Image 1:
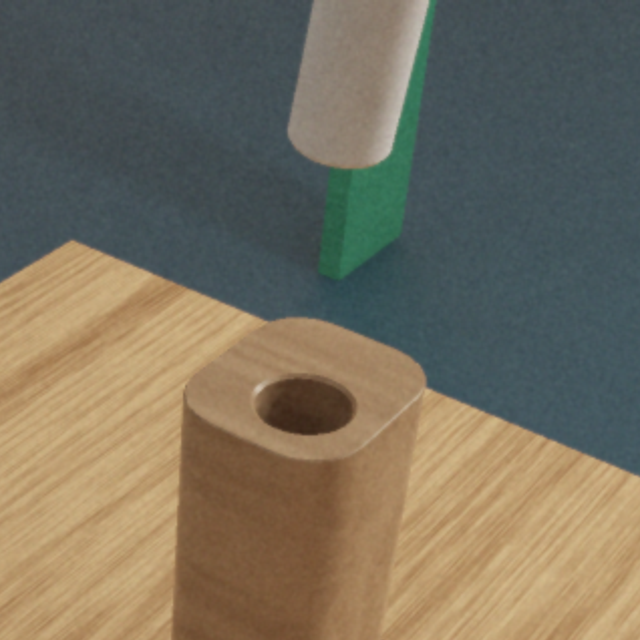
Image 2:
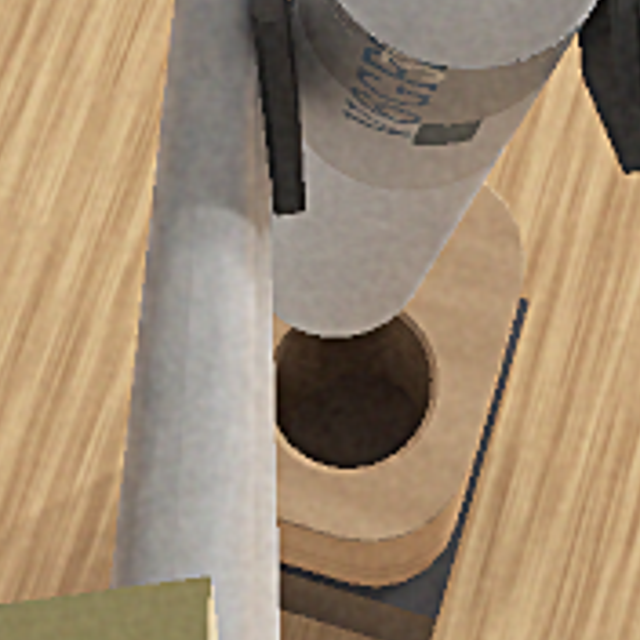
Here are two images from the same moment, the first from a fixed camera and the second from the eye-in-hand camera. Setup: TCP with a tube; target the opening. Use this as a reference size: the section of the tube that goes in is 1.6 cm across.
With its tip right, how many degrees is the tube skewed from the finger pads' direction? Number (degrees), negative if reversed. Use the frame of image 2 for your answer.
-6
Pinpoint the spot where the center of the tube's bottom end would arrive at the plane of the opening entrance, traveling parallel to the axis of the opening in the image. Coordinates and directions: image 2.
(346, 328)
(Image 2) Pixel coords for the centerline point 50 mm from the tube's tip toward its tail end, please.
(394, 95)
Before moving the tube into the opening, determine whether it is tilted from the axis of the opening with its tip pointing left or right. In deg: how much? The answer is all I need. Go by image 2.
left, 6°
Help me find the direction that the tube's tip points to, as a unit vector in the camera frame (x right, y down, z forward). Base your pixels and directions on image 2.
[-0.16, 0.36, 0.92]
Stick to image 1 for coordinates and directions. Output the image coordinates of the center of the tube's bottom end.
(338, 145)
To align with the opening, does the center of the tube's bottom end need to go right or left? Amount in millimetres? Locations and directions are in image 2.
right, 0.5 mm
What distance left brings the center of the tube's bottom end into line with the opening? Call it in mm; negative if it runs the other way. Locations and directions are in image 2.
-0.5
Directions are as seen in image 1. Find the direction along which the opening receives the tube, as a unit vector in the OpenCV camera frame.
[-0.02, 0.76, 0.65]
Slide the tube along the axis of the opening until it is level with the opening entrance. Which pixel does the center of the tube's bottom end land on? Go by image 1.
(310, 385)
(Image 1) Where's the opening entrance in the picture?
(303, 403)
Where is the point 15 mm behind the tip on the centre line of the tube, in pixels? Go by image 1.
(359, 52)
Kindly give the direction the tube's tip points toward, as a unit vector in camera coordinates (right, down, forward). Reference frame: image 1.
[-0.11, 0.73, 0.67]
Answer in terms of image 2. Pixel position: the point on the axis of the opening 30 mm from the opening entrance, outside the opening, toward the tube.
(342, 336)
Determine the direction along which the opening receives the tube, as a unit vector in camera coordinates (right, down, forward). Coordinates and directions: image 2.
[-0.06, 0.36, 0.93]
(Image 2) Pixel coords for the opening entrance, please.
(349, 383)
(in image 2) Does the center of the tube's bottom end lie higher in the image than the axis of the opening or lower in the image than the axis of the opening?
higher
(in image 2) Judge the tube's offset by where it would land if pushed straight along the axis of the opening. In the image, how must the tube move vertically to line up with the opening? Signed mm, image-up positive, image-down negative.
-5.4 mm
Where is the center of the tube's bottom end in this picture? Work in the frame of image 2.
(335, 243)
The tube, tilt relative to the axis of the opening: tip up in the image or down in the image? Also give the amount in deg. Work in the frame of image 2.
0°
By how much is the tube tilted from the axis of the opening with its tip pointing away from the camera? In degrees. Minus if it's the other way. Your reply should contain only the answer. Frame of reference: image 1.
1
